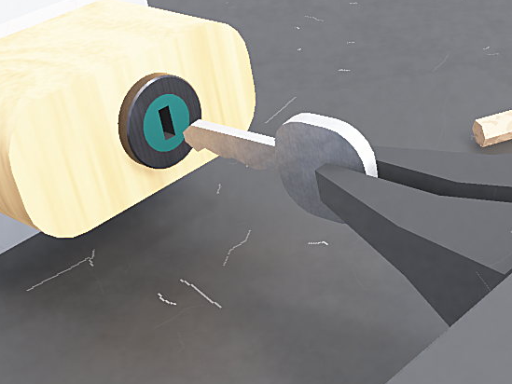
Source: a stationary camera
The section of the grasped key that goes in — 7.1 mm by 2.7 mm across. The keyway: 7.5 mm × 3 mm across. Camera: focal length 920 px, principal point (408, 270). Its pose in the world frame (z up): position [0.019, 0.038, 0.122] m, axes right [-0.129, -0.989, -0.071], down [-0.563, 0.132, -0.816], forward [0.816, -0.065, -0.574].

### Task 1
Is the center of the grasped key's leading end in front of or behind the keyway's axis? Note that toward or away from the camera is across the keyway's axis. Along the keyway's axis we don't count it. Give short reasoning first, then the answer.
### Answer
Tip at (188, 134), keyway at (166, 123)
Gap along the axis ≈ 8.8 mm
Pushed straight in, it lands at (161, 125)
Its miss has a component of 4.3 px toward the viewer
Scale that way ≈ 3.46 px/mm
Offset = 4.3 / 3.46 = 1.2 mm
So: In front
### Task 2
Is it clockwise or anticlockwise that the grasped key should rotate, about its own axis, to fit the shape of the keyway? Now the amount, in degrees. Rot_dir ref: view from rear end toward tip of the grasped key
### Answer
Clockwise, 3 degrees
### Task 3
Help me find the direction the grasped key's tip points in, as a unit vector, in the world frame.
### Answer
[0.63, 0.78, 0.01]
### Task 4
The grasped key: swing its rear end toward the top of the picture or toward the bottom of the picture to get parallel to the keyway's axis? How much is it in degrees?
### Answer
Down, 3 degrees
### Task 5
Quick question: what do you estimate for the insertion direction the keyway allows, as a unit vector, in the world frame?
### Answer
[0.69, 0.72, 0.00]
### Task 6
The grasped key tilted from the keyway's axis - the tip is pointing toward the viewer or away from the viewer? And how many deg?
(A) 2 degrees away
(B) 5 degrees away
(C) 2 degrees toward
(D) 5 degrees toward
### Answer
D
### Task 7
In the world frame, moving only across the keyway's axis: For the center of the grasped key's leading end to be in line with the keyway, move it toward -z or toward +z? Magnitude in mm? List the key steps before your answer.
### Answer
Move toward the bottom of the picture ≈ -0.9 mm, along [-0.44, 0.42, -0.79]
Move away from the viewer ≈ 1.3 mm, along [0.57, -0.55, -0.61]
z: -0.9 × -0.79 + 1.3 × -0.61 = -0.1 mm
So: -z, 0.1 mm
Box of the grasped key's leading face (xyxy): [182, 126, 193, 141]
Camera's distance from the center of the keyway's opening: 21.7 cm
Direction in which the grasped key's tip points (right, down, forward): [-0.85, -0.26, 0.45]
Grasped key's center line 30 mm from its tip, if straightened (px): (288, 166)
